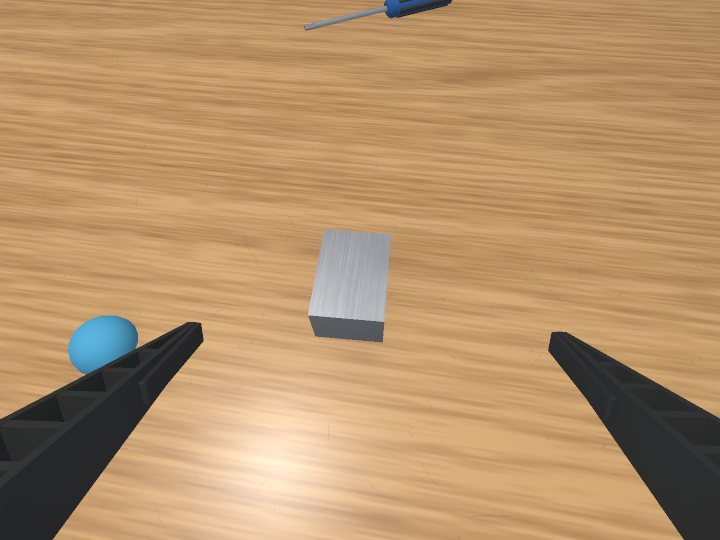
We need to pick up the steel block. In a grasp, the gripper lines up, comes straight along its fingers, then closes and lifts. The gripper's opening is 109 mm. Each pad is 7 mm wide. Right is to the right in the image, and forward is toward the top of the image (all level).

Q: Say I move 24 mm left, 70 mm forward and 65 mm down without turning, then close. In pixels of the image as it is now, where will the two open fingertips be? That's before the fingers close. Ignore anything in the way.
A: [231, 257] and [426, 260]

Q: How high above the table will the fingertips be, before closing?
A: 14 mm

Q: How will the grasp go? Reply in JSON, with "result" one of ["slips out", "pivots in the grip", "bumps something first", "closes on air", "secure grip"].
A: {"result": "secure grip"}
